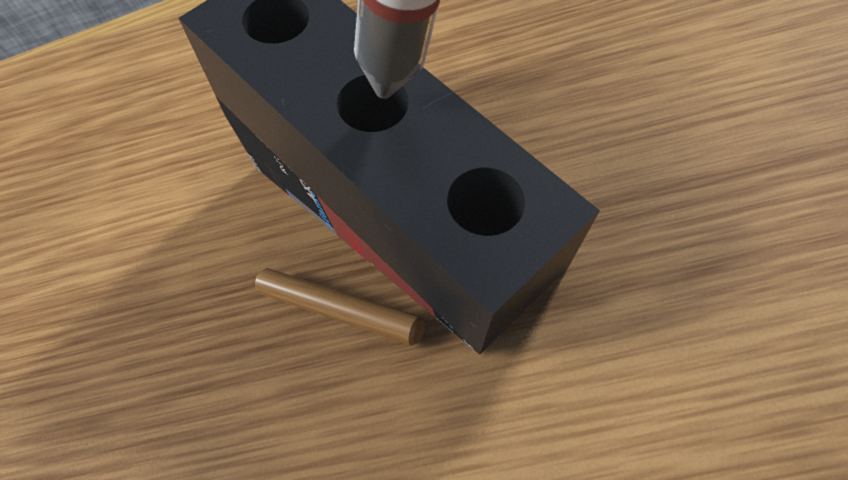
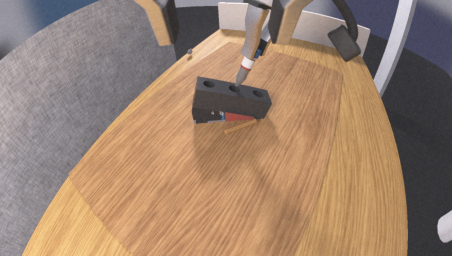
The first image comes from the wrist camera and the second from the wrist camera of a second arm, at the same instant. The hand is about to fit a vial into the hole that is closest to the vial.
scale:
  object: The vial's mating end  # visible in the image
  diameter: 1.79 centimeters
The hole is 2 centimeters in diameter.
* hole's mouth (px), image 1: (372, 102)
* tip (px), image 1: (383, 91)
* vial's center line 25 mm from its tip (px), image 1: (394, 25)
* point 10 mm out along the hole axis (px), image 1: (369, 78)
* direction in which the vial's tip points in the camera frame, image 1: [-0.16, 0.40, 0.90]
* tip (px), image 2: (236, 86)
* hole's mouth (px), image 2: (234, 88)
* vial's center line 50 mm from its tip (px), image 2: (249, 60)
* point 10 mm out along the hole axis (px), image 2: (236, 84)
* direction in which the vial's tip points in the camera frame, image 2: [-0.37, 0.70, 0.60]
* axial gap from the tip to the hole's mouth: 4.6 mm
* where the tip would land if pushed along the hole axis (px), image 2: (235, 88)
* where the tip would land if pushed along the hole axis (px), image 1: (384, 102)
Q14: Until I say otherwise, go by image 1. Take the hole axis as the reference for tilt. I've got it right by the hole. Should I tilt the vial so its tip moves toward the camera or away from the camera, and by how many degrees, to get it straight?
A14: Tip toward the camera, 2°
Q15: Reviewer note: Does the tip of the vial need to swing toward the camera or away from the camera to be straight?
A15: The tip needs to swing 2° toward the camera.
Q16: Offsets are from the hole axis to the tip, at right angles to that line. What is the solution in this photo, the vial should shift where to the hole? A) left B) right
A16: A
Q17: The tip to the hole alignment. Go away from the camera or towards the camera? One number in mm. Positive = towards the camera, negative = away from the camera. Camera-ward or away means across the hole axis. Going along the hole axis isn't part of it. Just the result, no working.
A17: -0.4
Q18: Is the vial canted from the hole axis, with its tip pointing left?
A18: yes
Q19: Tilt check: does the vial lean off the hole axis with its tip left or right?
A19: left
